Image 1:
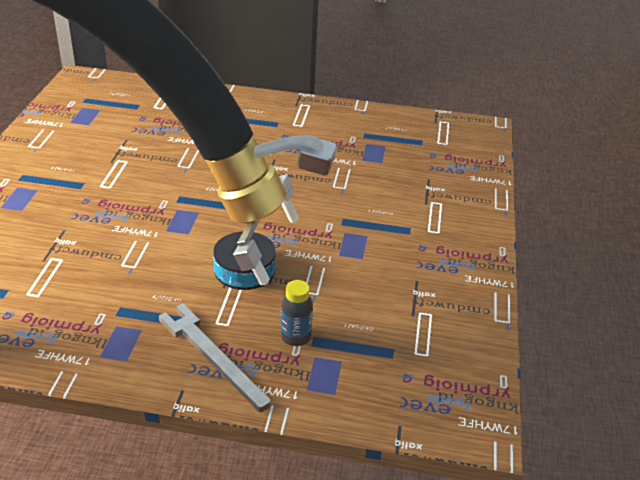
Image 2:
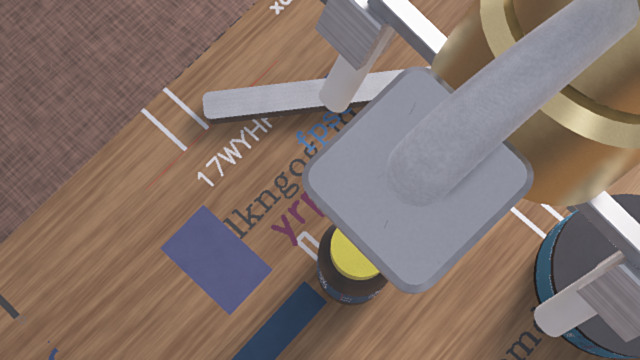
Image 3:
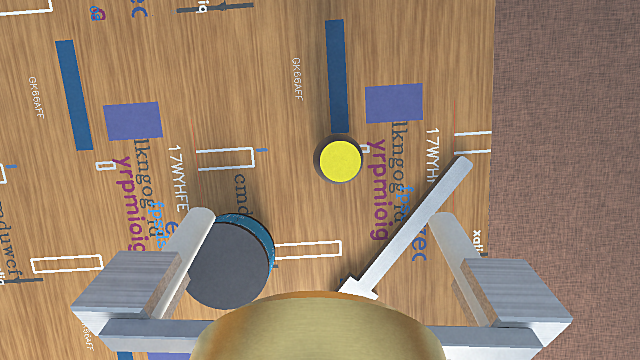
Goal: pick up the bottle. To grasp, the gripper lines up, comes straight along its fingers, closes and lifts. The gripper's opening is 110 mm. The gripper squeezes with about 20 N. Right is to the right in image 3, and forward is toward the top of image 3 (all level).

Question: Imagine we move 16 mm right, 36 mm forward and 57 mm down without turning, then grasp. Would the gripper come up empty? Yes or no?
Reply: No

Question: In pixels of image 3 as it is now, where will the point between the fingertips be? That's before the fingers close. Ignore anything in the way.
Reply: [344, 145]

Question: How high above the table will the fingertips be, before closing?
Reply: 67 mm

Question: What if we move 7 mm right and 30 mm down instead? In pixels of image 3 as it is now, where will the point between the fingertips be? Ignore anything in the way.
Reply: [332, 202]

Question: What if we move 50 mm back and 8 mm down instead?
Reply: [321, 295]

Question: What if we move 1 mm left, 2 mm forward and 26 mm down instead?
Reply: [320, 201]

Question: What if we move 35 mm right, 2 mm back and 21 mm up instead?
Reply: [399, 233]

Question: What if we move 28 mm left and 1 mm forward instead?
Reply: [268, 212]

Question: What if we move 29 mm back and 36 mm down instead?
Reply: [321, 242]

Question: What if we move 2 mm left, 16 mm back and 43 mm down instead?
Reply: [319, 221]

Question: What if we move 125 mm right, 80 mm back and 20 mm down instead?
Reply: [516, 329]
